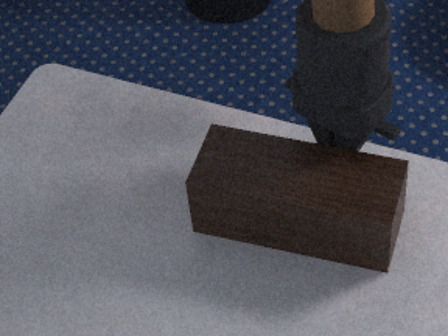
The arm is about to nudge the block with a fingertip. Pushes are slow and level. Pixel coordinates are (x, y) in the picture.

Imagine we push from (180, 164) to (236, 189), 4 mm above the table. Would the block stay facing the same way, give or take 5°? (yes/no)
yes
